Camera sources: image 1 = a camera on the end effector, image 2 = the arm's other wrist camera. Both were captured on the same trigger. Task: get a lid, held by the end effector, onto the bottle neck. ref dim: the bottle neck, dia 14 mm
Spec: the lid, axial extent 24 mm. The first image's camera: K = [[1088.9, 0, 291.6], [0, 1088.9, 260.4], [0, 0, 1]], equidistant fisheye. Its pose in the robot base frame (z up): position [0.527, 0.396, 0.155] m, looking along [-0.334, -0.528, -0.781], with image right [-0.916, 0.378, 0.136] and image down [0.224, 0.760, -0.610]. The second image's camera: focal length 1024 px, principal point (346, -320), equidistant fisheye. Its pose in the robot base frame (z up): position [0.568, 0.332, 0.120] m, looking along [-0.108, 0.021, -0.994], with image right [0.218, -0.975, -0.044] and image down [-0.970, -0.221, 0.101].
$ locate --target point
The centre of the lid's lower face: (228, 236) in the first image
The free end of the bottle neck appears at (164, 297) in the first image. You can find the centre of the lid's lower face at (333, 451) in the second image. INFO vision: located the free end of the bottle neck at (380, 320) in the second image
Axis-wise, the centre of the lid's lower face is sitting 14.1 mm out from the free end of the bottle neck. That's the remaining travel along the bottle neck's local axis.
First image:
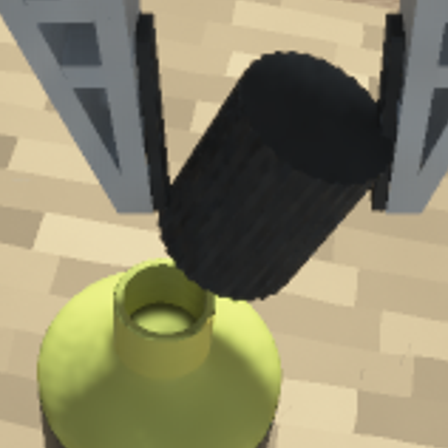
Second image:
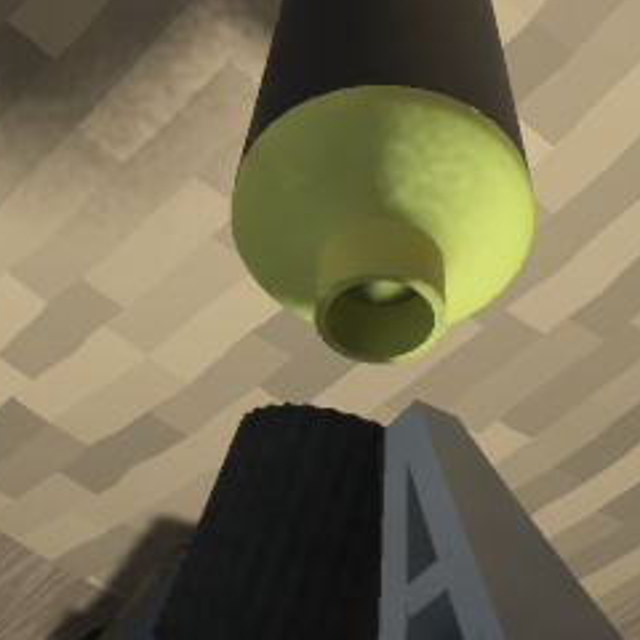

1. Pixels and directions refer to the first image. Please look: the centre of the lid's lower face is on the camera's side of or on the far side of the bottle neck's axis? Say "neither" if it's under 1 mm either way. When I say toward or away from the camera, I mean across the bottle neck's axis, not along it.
neither
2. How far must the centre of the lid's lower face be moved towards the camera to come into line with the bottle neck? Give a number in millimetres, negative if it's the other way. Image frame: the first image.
0
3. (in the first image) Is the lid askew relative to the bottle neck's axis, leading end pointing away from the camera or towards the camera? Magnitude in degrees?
Away, 1°
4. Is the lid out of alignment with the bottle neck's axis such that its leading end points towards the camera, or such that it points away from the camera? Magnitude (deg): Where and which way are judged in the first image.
Away, 1°
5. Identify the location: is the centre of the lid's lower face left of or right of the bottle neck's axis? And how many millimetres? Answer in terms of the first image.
Right, 7 mm
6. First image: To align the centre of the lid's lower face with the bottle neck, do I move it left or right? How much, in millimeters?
Left, 7 mm
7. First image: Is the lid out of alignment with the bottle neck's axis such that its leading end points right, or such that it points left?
Left
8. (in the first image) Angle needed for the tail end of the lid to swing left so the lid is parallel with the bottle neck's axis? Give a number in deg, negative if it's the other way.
19
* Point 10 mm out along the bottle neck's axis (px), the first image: (168, 252)
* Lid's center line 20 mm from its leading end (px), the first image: (300, 139)
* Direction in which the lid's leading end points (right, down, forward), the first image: [-0.45, 0.53, 0.72]
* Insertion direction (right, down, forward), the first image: [-0.14, 0.61, 0.78]
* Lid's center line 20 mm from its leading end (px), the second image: (273, 626)
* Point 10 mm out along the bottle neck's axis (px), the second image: (378, 384)
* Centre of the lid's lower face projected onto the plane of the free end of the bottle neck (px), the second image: (340, 359)
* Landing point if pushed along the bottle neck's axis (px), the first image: (218, 301)
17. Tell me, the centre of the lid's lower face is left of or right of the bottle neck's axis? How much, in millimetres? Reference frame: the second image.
Left, 4 mm
